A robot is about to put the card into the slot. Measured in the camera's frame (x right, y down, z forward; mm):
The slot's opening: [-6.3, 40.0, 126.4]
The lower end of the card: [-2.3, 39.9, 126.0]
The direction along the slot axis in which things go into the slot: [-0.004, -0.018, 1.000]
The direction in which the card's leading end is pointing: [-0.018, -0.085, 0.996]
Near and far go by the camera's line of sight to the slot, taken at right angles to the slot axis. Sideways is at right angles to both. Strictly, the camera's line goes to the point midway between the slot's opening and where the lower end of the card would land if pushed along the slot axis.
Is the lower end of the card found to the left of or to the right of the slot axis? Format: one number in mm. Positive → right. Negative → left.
3.9
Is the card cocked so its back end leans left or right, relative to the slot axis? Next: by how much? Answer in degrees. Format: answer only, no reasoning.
1° right
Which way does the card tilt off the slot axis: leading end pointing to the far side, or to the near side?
Near side
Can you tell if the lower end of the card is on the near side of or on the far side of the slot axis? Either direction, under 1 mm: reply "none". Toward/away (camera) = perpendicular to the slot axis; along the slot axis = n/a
none
